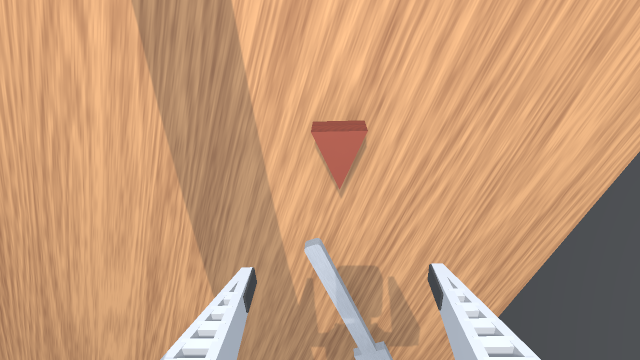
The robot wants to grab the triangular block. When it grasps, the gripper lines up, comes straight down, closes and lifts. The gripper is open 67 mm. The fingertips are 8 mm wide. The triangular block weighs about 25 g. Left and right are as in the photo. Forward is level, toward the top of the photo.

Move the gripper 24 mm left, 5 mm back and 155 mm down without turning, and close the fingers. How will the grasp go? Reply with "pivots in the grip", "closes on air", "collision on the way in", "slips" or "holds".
collision on the way in

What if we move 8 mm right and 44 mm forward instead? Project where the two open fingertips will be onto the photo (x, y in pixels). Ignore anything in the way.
(269, 174) and (475, 166)

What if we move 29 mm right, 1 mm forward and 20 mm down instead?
(329, 242) and (482, 239)
